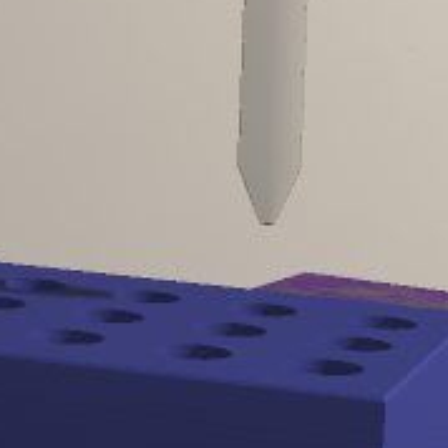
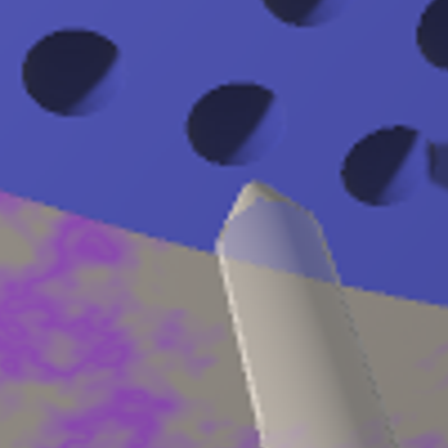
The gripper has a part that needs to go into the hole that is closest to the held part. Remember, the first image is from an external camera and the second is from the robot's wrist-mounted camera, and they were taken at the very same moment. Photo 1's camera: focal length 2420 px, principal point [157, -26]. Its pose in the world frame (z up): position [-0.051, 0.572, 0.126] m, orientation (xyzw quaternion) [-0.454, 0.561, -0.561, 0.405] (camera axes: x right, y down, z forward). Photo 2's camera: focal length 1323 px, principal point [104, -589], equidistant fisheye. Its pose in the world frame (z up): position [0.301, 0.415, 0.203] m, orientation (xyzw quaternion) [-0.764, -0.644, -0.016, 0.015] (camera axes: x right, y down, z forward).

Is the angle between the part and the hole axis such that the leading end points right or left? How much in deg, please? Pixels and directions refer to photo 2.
0°
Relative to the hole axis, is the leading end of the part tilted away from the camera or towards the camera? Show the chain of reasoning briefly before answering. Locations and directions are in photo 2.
If it were straight, the part would be seen about 35° from end-on
It's seen about 37° from end-on
Its back end leans 37 - 35 = 2° away from the camera, so its leading end points towards the camera
Answer: towards
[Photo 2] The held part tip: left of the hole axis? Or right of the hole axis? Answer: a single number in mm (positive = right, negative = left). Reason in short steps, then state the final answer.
Leading end at [254, 190], hole at [237, 125]
Gap along the axis ≈ 17.2 mm
Pushed straight in, it lands at [236, 125]
Its miss has a component of 0.4 px left
Scale that way ≈ 7.28 px/mm
Offset = 0.4 / 7.28 = 0.1 mm
Answer: -0.1
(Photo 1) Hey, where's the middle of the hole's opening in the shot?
[262, 309]
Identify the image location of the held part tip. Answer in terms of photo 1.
[267, 223]
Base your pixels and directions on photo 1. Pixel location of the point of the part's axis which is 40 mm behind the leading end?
[274, 22]
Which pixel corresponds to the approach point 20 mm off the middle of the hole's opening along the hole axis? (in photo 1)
[267, 209]
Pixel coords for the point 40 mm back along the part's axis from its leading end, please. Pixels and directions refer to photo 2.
[315, 398]
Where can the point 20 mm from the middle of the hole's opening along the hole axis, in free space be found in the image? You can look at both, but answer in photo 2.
[258, 202]
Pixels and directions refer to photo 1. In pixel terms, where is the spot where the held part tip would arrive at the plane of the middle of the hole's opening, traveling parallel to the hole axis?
[262, 309]
